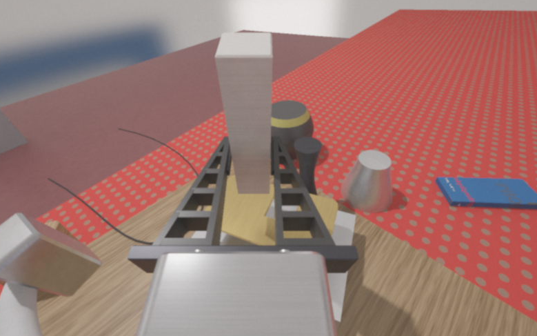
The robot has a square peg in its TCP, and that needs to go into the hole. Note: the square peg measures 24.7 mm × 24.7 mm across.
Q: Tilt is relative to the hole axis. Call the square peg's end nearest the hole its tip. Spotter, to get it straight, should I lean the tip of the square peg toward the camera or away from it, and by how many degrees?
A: Toward the camera, 10°
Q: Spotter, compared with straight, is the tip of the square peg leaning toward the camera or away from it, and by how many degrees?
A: Away from the camera, 10°
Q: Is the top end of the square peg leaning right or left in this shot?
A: Right.
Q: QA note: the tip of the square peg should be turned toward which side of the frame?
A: Right
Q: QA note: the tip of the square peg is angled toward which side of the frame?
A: Left
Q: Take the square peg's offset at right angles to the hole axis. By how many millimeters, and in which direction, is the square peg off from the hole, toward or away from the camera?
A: 3.0 mm toward the camera
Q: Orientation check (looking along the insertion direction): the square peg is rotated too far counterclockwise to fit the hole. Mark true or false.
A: True
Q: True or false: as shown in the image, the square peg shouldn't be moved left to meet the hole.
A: True
